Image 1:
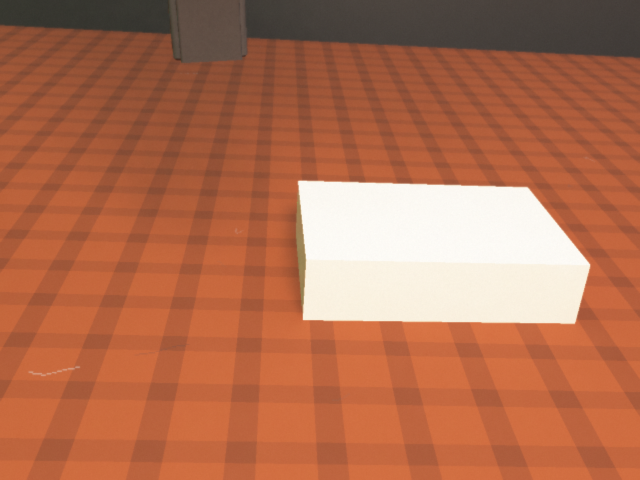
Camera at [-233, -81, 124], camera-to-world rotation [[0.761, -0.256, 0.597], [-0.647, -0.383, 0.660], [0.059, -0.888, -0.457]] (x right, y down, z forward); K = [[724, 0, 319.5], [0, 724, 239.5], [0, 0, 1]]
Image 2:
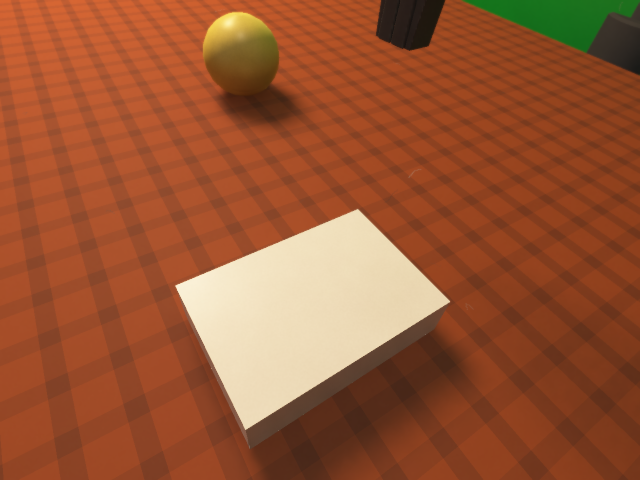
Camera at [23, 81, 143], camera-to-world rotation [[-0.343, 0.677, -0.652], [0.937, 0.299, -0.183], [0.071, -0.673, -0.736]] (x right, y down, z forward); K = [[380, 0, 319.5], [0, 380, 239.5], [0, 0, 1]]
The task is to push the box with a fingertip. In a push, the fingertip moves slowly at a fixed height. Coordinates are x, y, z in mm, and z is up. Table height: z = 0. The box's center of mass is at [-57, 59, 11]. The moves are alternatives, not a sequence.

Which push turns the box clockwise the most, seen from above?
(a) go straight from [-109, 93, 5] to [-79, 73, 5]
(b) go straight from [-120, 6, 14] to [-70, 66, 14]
(b)
